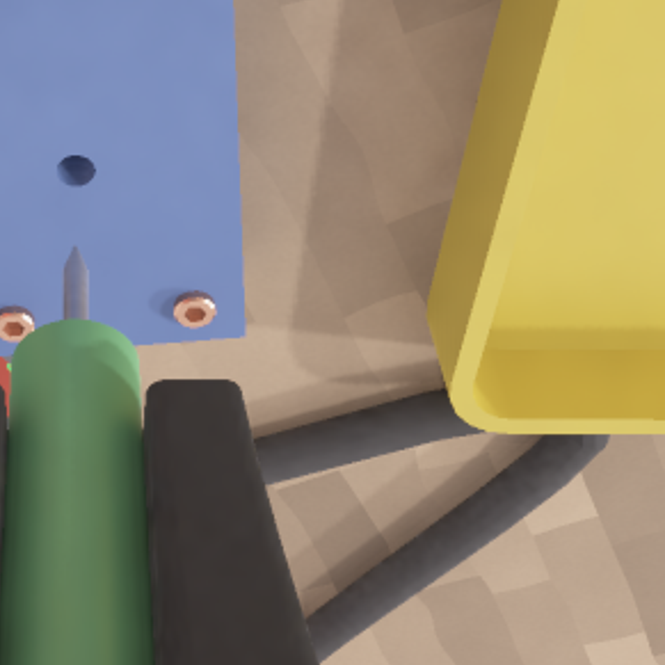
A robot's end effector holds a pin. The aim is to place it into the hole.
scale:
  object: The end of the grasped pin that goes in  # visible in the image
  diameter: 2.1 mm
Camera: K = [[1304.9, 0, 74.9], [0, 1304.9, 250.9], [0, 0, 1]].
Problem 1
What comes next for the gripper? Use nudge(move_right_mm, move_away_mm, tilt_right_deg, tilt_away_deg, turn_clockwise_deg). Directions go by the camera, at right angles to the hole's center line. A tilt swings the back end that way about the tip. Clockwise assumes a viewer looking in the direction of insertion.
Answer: nudge(0.1, 3.4, 0, 1, 0)
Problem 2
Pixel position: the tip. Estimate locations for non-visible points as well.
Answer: [75, 246]
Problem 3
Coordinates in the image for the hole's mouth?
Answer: [75, 171]
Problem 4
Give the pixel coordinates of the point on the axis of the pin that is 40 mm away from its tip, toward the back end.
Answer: [75, 635]
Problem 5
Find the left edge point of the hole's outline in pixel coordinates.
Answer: [56, 171]
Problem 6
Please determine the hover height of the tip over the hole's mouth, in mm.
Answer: 15.4 mm
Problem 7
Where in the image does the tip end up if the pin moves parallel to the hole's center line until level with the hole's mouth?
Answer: [75, 144]
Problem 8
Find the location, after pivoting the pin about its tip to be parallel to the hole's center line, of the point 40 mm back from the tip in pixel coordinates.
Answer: [75, 640]
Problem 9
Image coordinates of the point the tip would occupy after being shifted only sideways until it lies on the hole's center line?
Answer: [75, 274]
